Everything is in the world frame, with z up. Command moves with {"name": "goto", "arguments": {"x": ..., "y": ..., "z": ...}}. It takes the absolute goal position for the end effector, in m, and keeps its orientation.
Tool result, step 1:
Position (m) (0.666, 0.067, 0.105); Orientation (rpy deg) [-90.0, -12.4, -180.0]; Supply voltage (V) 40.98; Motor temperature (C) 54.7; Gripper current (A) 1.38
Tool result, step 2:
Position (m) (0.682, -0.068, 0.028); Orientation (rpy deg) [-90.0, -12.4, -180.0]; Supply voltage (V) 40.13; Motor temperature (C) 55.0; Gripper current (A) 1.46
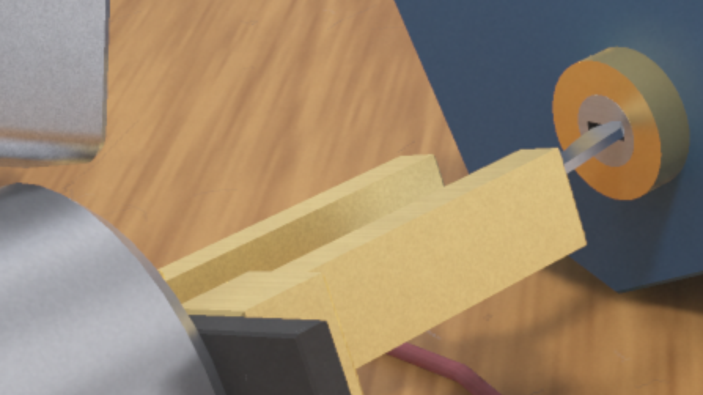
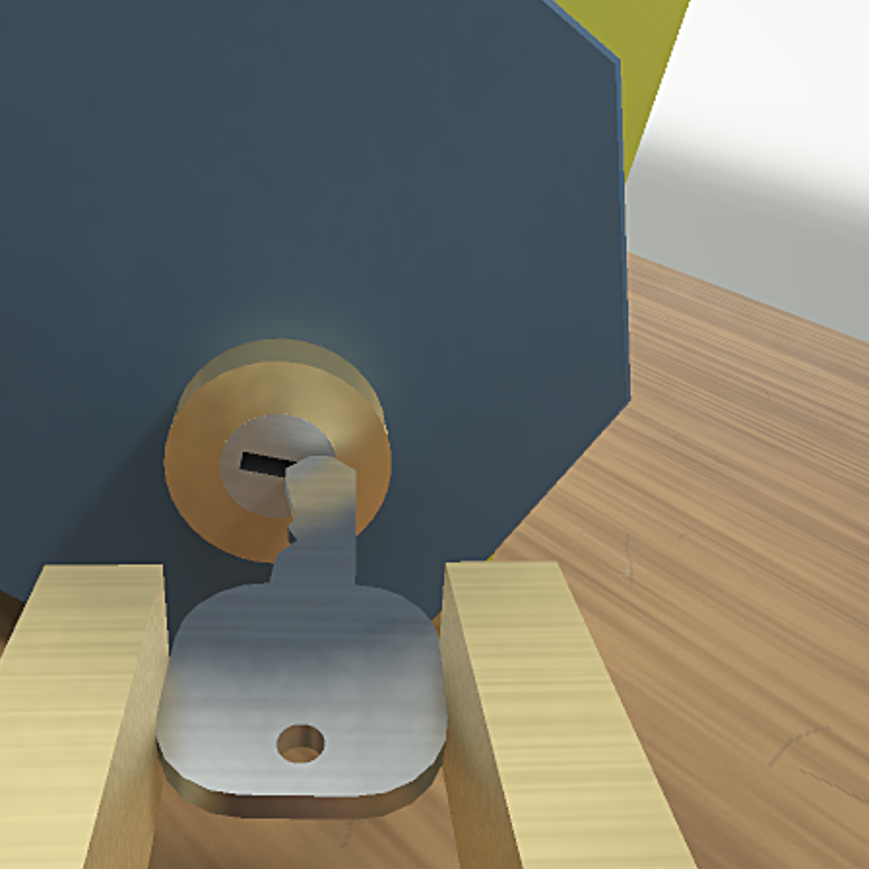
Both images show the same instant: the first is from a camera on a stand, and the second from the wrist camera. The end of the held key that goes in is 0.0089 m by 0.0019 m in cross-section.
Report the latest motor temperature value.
55.0 C

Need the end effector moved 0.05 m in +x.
{"name": "goto", "arguments": {"x": 0.732, "y": -0.068, "z": 0.028}}

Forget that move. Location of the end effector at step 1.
(0.666, 0.067, 0.105)
